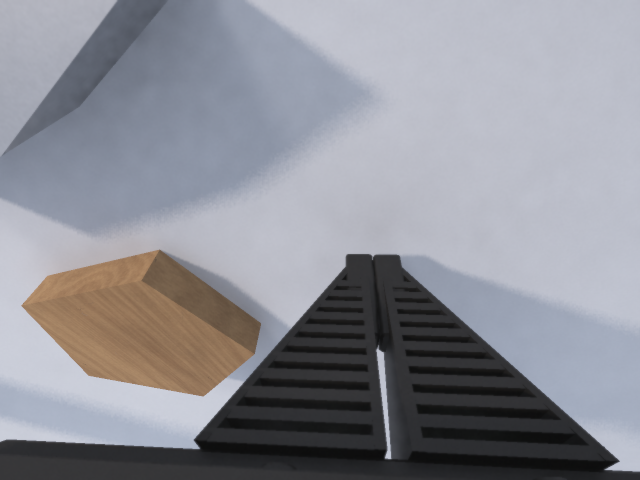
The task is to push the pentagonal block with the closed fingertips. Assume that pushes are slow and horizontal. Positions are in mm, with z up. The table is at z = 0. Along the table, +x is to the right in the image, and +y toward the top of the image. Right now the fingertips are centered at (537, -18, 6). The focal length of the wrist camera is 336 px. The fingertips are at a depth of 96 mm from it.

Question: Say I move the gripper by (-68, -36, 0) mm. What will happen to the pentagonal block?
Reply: It slides along with almost no turn.

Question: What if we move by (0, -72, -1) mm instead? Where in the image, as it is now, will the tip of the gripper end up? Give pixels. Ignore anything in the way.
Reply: (354, 379)
